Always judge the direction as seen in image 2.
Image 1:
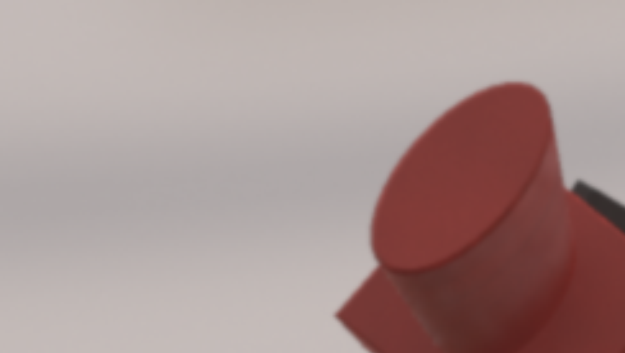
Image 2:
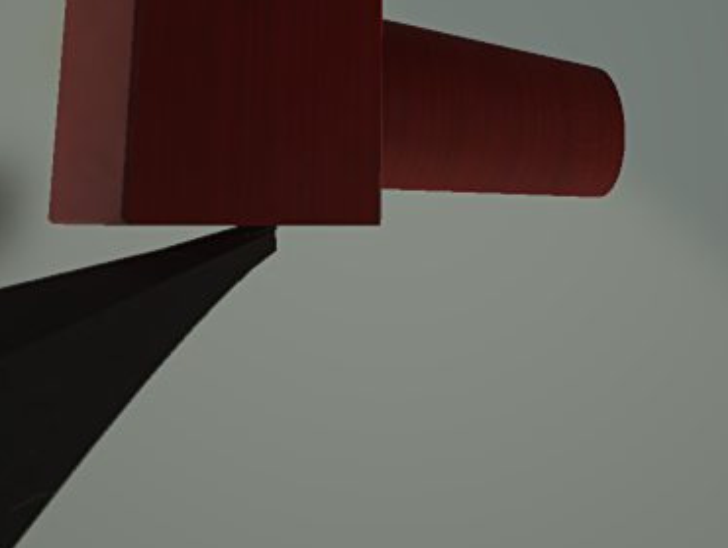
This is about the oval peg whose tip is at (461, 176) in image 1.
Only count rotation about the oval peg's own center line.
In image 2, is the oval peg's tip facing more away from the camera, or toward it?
Away
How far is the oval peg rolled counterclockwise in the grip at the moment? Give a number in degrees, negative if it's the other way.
7
